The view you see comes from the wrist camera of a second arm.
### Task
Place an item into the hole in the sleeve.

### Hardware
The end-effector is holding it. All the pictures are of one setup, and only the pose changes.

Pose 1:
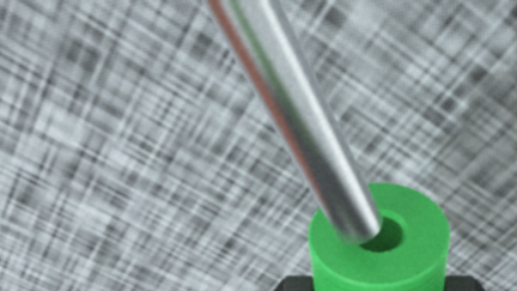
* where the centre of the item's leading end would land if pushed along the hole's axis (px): (360, 241)

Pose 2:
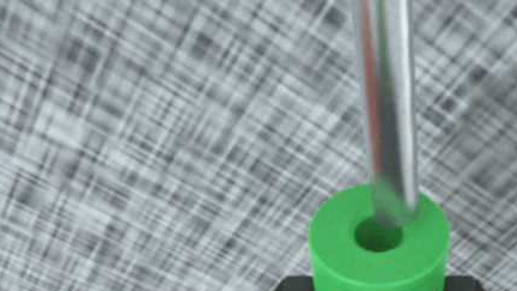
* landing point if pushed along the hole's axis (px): (395, 214)

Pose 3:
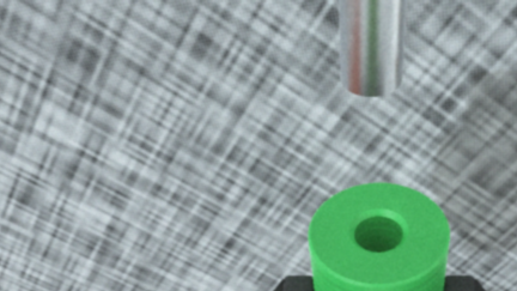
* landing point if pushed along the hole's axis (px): (373, 235)

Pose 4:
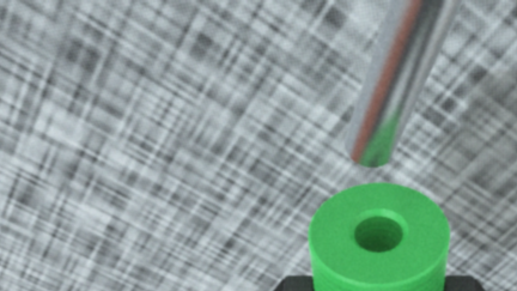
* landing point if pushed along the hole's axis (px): (369, 205)

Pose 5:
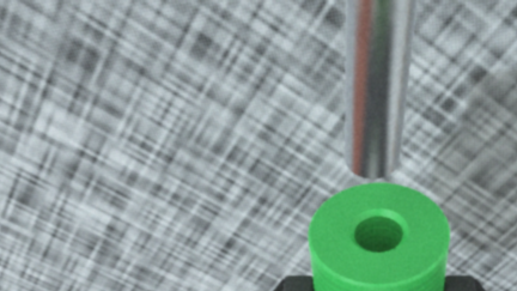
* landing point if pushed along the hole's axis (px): (372, 238)

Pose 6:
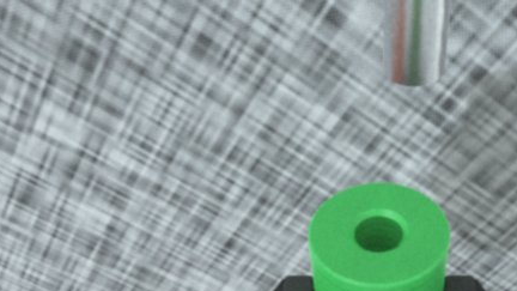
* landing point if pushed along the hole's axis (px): (405, 230)

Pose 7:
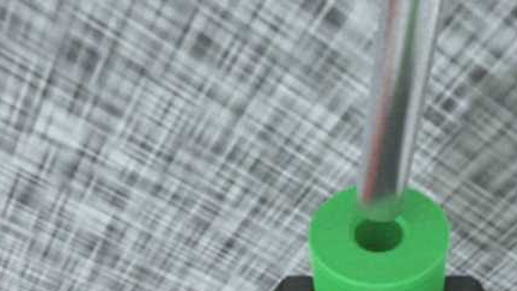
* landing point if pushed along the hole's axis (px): (379, 220)

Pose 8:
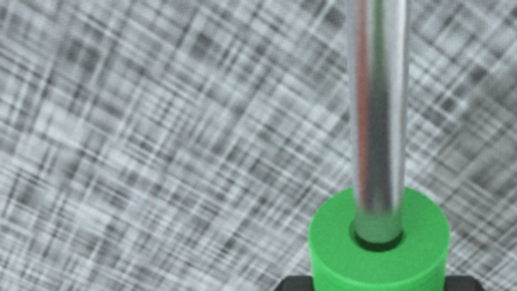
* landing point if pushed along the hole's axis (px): (378, 230)
